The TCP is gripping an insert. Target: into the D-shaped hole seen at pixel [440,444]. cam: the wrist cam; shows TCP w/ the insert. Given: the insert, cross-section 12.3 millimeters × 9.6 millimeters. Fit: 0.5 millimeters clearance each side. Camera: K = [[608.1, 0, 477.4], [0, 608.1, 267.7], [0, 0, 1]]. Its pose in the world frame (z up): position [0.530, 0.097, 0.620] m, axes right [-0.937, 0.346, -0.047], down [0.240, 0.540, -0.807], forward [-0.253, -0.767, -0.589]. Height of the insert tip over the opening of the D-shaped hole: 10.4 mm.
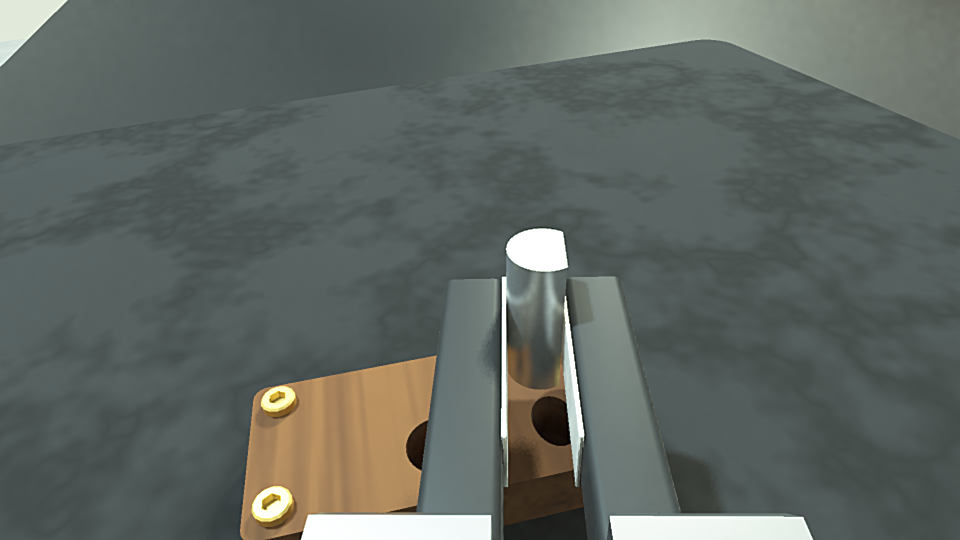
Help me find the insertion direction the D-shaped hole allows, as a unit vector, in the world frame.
[0.00, 0.00, -1.00]
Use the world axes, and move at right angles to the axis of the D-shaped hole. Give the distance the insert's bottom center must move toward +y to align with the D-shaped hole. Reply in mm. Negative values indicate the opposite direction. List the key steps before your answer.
Move to the right ≈ -19.6 mm, along [-0.95, 0.32, 0.00]
Move away from the viewer ≈ -9.1 mm, along [-0.32, -0.95, 0.00]
y: -19.6 × 0.32 + -9.1 × -0.95 = 2.4 mm
Answer: +2.4
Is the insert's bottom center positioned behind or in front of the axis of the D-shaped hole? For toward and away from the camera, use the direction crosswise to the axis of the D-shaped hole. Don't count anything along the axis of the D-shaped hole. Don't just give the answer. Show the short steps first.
Bottom at [538, 365], D-shaped hole at [440, 444]
Gap along the axis ≈ 10.4 mm
Pushed straight in, it lands at [538, 402]
Its miss has a component of 37.0 px away from the viewer
Scale that way ≈ 4.05 px/mm
Offset = 37.0 / 4.05 = 9.1 mm
Answer: Behind
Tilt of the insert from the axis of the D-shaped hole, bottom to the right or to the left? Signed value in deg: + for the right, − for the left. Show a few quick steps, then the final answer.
Bottom at [538, 365]
20 mm back along its center line: [542, 283]
If it were straight, that would be at [539, 283]
The difference has a component of 2.2 px to the right
At about 5.79 px/mm, that's 2.2 / 5.79 = 0.4 mm
Its rear end leans asin(0.4 / 20) = 1° that way, so its bottom points to the left
Answer: -1
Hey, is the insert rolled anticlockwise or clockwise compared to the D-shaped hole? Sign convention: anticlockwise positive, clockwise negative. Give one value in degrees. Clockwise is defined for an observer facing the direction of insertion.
-15
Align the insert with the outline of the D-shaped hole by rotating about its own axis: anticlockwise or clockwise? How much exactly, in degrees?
15 degrees anticlockwise
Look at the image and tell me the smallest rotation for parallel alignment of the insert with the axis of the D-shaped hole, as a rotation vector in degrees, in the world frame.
[0, 1, 0]
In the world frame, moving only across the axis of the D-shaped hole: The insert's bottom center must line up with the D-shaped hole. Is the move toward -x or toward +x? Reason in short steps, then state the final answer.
Move to the right ≈ -19.6 mm, along [-0.95, 0.32, 0.00]
Move away from the viewer ≈ -9.1 mm, along [-0.32, -0.95, 0.00]
x: -19.6 × -0.95 + -9.1 × -0.32 = 21.5 mm
Answer: +x
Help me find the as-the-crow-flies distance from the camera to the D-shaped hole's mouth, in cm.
12.1 cm
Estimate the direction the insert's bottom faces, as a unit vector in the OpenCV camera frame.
[0.03, 0.81, 0.59]
